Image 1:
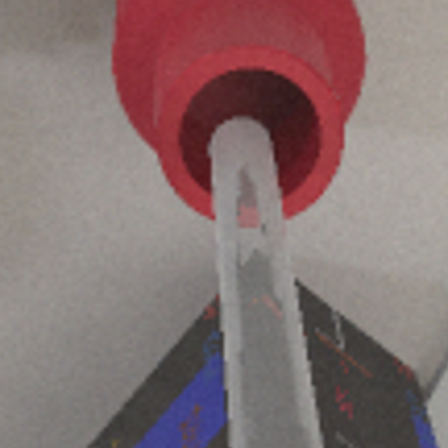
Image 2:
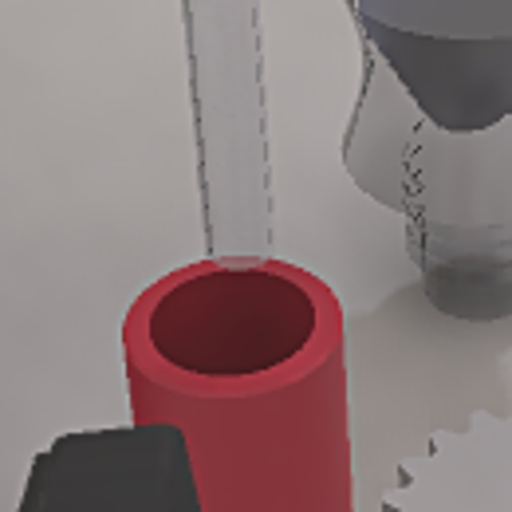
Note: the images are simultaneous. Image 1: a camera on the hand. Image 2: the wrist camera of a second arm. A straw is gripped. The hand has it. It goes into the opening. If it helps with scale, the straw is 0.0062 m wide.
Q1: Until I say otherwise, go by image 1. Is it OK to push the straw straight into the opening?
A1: Yes. It's lined up and straight, so push it straight in.
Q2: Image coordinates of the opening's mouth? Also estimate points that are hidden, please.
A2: [250, 137]
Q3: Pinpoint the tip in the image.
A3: [240, 147]
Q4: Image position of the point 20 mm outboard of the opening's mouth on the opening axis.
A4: [257, 187]
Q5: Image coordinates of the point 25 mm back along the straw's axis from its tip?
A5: [248, 213]
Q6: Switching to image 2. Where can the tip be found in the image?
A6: [240, 247]
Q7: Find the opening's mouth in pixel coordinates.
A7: [232, 321]
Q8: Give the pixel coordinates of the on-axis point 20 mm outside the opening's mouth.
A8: [215, 137]
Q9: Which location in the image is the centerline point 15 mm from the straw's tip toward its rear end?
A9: [229, 105]
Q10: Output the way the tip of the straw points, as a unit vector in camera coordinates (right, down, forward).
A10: [0.03, 0.82, 0.57]
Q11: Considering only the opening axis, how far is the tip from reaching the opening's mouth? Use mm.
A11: 7.6 mm
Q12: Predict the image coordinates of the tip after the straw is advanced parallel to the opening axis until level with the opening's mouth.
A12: [246, 314]
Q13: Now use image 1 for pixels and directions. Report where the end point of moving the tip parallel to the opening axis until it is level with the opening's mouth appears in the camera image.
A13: [238, 129]
